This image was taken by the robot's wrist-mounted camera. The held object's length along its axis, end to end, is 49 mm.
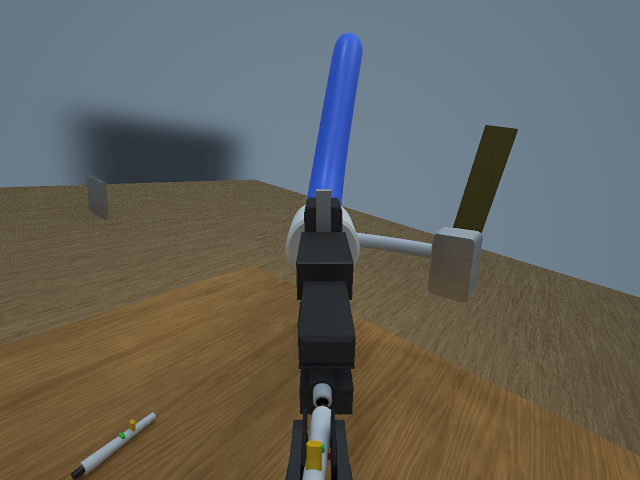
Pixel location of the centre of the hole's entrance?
[322, 402]

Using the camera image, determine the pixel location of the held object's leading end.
[323, 409]

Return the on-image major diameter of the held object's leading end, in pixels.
12

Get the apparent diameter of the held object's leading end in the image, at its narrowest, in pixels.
11

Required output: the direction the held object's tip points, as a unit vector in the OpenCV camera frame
[0.09, 0.01, 1.00]

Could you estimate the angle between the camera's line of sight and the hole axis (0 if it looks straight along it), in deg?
45

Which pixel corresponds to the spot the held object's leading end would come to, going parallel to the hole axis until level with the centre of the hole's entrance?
[323, 394]

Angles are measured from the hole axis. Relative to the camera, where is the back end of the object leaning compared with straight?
Toward the camera

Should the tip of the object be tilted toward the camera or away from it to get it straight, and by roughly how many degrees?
Toward the camera, 20°

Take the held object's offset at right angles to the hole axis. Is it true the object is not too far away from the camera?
Yes

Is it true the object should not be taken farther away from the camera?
No

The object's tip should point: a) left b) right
a
